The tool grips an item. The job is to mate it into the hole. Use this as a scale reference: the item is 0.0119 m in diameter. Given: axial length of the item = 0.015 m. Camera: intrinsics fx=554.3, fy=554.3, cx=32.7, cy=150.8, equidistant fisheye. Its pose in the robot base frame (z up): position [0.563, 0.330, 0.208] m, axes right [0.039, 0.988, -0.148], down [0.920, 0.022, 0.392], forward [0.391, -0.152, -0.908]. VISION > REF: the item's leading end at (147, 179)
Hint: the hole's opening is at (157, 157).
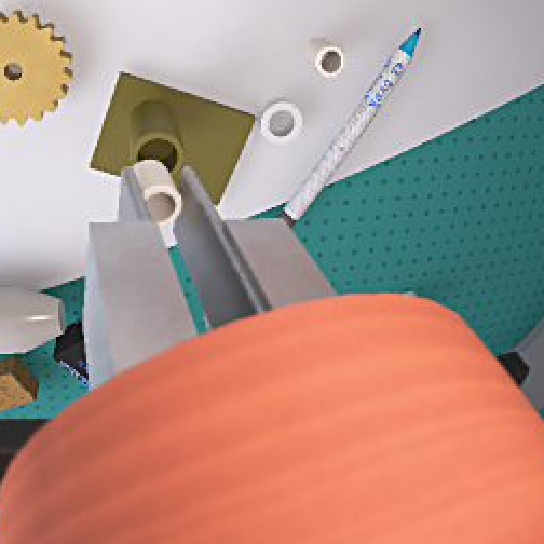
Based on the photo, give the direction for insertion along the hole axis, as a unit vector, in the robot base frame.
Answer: [0.00, 0.00, -1.00]

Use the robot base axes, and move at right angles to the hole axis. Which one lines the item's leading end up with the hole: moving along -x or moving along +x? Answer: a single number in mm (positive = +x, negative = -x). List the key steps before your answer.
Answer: Move right ≈ 3.7 mm, along [-0.15, 0.99, 0.00]
Move farther from the camera ≈ 9.1 mm, along [0.99, 0.15, 0.00]
x: 3.7 × -0.15 + 9.1 × 0.99 = 8.5 mm
Final answer: +8.5

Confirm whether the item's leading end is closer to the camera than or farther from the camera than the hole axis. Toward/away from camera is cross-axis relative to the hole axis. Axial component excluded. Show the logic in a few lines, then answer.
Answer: Leading end at (147, 179), hole at (157, 157)
Gap along the axis ≈ 34.1 mm
Pushed straight in, it lands at (143, 133)
Its miss has a component of 25.4 px closer to the camera
Scale that way ≈ 2.8 px/mm
Offset = 25.4 / 2.8 = 9.1 mm
Final answer: closer

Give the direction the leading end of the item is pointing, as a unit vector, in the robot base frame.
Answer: [-0.01, -0.15, -0.99]

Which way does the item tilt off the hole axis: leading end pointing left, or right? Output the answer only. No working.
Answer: left

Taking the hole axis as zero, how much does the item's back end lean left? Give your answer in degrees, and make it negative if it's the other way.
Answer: -8

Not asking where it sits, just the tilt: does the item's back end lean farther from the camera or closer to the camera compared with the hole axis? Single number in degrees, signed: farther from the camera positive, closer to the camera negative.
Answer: +2

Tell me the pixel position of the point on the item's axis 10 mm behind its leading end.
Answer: (155, 197)

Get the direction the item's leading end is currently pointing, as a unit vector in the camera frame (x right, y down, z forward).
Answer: [0.00, -0.40, 0.92]

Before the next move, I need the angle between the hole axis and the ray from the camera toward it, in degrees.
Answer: 24
